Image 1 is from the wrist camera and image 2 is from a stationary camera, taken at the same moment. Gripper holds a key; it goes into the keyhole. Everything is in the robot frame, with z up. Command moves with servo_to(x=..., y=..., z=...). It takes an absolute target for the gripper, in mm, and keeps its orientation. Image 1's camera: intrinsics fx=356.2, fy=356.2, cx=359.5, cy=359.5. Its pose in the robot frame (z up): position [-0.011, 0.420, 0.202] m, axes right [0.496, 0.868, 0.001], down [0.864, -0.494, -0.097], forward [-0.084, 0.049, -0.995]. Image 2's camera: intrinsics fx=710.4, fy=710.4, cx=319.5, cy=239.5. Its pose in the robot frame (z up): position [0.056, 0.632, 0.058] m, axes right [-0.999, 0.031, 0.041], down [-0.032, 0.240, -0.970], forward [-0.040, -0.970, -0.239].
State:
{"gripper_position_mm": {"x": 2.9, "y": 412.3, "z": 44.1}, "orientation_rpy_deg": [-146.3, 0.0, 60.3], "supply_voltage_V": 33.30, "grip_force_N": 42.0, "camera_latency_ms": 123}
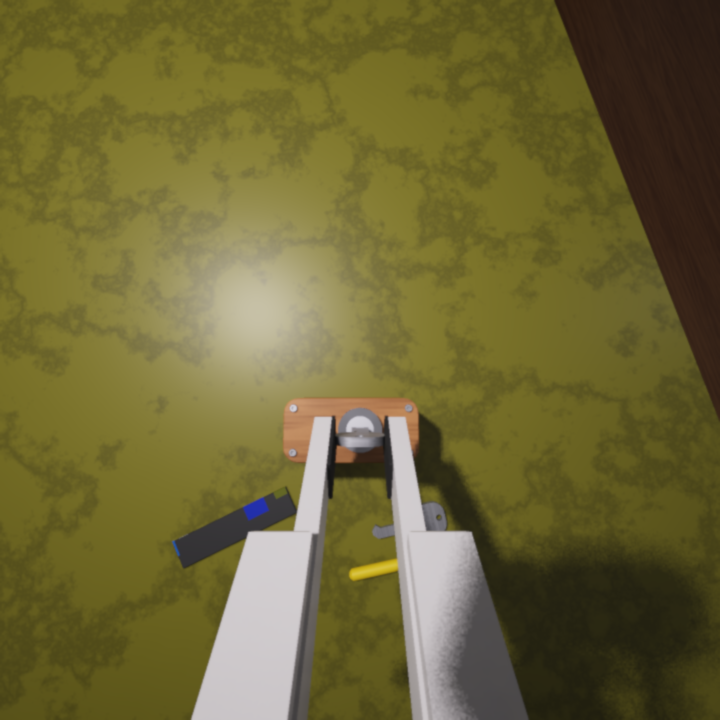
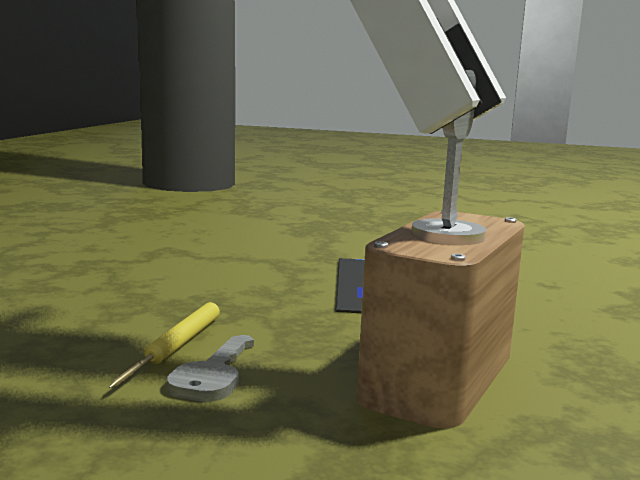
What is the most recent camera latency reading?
123 ms

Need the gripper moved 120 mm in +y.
servo_to(x=2.9, y=532.3, z=44.1)
